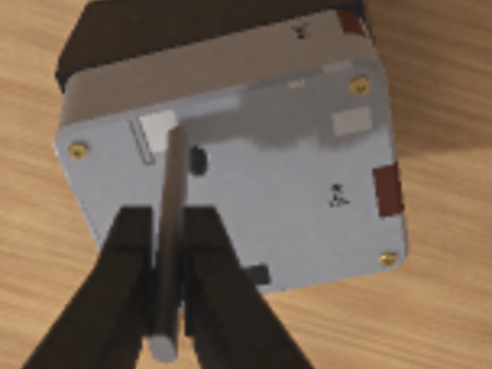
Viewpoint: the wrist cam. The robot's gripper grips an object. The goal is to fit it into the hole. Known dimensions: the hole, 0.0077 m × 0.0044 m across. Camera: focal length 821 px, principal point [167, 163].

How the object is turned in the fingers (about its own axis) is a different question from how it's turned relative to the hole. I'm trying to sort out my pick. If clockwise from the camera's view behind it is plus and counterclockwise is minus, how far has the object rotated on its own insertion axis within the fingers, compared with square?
-12°

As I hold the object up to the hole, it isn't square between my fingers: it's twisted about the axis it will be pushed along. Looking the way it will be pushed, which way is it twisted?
Counterclockwise

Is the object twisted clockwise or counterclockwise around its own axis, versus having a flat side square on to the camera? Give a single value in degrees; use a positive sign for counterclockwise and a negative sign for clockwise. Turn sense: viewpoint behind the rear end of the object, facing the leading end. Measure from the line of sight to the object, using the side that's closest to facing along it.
15

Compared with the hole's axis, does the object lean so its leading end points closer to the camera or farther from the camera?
Closer

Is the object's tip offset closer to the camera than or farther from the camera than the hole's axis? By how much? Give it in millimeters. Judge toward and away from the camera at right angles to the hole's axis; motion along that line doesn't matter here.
7.2 mm closer

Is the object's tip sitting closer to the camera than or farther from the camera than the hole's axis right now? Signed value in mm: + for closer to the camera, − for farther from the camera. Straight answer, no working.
7.2

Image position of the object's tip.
[178, 140]

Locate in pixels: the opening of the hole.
[197, 162]

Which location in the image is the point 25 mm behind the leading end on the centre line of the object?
[172, 225]

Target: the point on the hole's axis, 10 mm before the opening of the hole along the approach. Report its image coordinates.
[198, 190]

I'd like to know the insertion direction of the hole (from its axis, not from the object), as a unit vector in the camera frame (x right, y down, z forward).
[0.00, -0.59, 0.81]

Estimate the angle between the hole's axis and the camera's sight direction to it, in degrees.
36

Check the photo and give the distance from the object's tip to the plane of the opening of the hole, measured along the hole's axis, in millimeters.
2.0

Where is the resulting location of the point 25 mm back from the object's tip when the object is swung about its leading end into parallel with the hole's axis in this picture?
[180, 218]

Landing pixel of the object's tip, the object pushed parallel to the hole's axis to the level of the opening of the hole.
[178, 134]
